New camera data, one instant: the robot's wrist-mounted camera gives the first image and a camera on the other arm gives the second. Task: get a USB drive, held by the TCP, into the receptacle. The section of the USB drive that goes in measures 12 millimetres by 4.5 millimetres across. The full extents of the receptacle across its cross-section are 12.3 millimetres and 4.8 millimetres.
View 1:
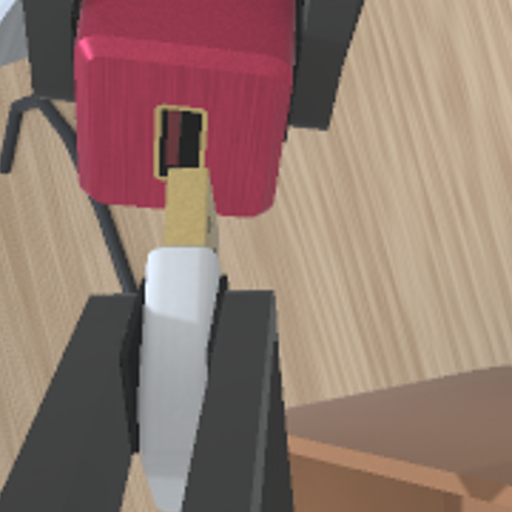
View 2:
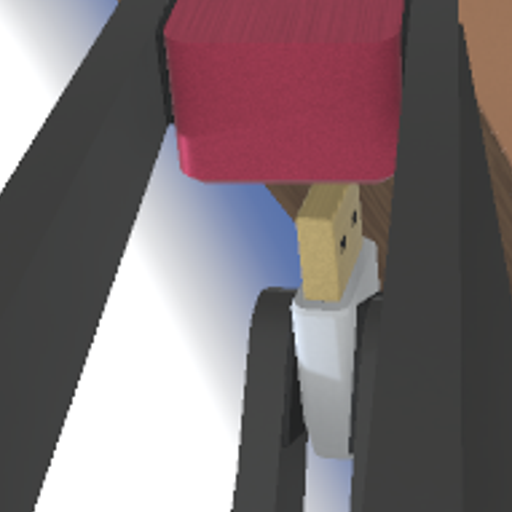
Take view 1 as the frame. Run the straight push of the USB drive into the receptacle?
No. Twist the USB drive 10° clockwise, as seen from its back end. Shift the USB drive 2.2 mm to the left and 1.2 mm away from the viewer. Then slide it straight in.
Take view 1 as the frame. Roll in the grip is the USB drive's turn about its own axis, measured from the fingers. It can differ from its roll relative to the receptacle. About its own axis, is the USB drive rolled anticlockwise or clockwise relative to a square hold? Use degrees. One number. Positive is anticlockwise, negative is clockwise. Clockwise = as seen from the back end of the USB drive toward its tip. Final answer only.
0
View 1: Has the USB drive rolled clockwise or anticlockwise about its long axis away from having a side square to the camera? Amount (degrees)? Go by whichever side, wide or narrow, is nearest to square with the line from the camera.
9° anticlockwise
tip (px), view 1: (194, 200)
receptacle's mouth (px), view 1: (180, 145)
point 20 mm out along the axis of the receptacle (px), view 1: (166, 283)
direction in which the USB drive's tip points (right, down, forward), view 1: [-0.04, -0.86, 0.50]
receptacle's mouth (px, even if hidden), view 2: (305, 121)
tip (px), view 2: (327, 190)
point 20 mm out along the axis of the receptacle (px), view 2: (314, 260)
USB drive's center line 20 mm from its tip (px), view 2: (339, 322)
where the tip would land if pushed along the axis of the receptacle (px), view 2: (323, 126)
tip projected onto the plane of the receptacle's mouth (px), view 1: (199, 140)
